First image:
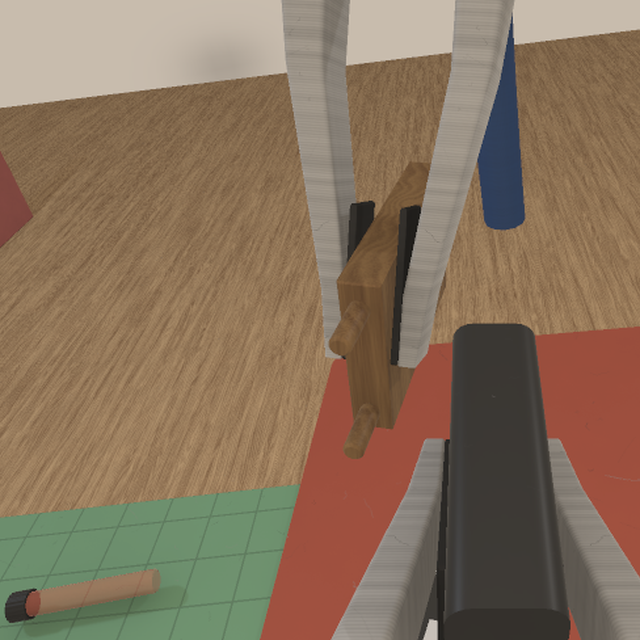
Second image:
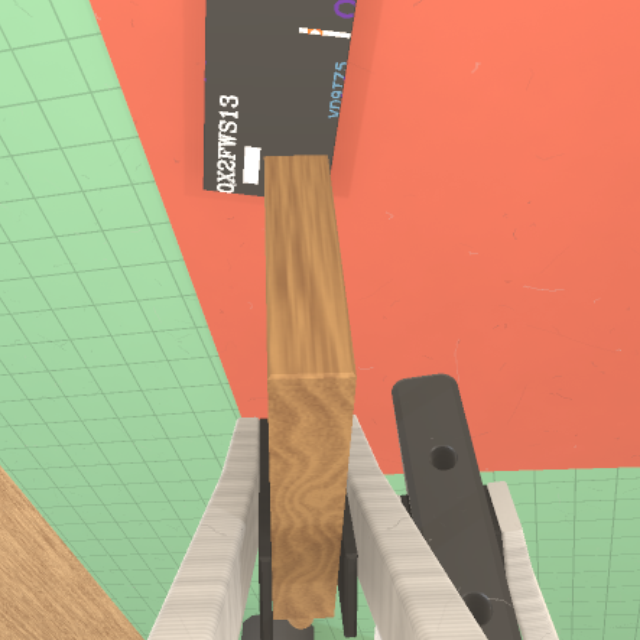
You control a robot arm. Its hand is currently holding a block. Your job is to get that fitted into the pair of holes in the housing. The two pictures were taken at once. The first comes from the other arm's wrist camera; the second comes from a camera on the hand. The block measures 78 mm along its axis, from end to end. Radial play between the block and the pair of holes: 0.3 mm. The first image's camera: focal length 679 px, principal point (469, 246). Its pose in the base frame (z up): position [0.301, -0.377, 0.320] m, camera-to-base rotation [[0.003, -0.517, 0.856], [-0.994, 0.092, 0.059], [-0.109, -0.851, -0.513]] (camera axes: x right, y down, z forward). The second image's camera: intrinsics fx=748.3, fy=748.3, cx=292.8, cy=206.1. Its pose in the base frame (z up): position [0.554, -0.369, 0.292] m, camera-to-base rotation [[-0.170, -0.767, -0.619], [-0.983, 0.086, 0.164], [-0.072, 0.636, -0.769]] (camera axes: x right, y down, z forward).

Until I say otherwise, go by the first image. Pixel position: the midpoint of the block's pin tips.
(346, 403)
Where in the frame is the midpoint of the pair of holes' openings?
(495, 416)
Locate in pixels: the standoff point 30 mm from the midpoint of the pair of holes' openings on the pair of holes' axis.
(491, 325)
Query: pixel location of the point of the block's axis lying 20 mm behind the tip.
(373, 344)
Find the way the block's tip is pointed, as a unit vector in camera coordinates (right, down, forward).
[-0.18, 0.52, -0.84]
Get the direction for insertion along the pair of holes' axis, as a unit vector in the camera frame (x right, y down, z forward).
[0.00, 0.54, -0.84]
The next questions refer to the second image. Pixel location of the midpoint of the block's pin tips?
(297, 534)
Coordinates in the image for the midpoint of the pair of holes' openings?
(458, 527)
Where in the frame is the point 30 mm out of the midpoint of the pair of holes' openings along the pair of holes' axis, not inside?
(452, 446)
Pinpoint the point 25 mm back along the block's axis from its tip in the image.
(298, 465)
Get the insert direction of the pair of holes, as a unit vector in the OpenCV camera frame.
[0.17, 0.75, 0.64]
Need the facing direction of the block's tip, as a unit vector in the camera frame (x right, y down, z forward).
[-0.01, 0.78, 0.63]
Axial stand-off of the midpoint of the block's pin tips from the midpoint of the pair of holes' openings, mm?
4.2 mm
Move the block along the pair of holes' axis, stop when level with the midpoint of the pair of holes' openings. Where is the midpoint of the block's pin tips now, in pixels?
(300, 544)
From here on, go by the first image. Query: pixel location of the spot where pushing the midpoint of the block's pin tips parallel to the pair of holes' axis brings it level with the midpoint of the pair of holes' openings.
(343, 418)
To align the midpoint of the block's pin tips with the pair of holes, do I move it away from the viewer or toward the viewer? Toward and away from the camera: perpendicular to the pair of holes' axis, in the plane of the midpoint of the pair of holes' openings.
Toward
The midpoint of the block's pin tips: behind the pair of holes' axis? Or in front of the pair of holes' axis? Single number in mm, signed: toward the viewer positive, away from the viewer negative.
-3.6
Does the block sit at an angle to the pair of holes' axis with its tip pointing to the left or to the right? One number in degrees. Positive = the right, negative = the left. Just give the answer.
-10
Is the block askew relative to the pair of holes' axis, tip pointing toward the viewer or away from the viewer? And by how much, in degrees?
0 degrees
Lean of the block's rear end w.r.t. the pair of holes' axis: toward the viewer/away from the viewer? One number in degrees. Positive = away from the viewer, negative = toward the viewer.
0
